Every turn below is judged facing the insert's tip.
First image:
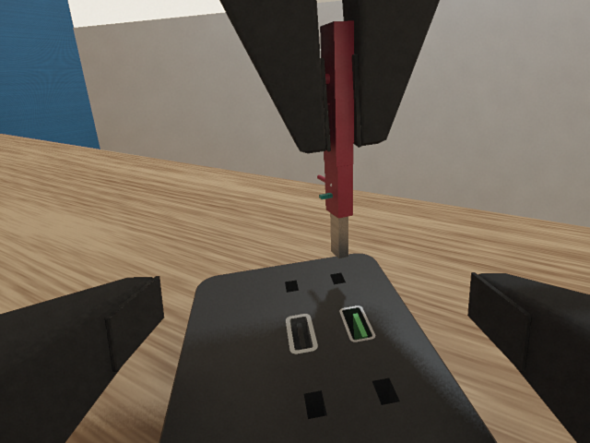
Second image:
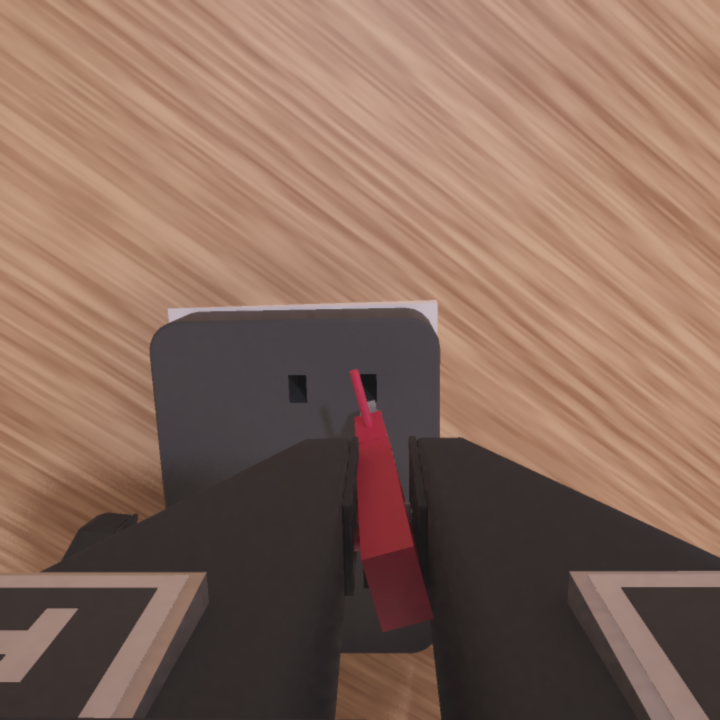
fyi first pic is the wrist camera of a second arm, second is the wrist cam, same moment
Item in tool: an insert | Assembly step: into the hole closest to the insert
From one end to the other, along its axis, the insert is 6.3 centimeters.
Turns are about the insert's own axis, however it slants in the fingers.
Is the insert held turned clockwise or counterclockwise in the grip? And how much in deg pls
14° clockwise
